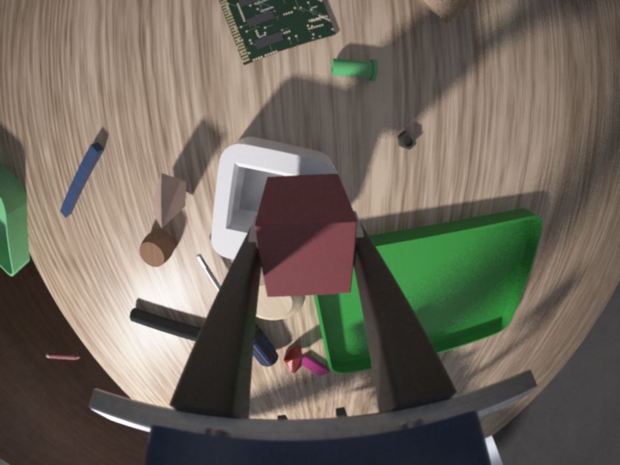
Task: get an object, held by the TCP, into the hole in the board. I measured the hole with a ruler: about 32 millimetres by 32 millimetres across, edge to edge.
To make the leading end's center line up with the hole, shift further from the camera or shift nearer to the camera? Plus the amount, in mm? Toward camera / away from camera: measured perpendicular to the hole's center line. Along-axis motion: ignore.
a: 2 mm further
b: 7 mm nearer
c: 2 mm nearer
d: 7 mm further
d

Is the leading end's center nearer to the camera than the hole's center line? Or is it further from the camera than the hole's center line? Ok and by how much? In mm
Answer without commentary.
Nearer, 7 mm

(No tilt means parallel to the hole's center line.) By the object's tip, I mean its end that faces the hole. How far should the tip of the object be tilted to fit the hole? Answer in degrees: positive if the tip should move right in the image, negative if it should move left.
+2°

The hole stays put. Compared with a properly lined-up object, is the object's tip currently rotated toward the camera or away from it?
The tip is rotated 5° toward the camera.

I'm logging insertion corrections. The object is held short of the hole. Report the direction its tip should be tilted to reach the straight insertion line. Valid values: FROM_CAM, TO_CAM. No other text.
FROM_CAM

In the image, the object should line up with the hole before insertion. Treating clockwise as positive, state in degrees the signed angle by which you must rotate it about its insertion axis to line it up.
+16°

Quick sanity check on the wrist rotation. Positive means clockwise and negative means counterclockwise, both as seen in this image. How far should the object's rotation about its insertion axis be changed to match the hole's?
16°
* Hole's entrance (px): (264, 204)
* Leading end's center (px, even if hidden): (303, 206)
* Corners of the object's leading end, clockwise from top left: (268, 177), (336, 174), (335, 231), (274, 234)
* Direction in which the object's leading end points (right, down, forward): [-0.04, -0.53, 0.84]
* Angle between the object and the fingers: 5 degrees
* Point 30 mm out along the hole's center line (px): (254, 232)
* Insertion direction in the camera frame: [-0.02, -0.46, 0.89]
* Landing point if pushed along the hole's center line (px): (303, 197)
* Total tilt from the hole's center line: 5 degrees
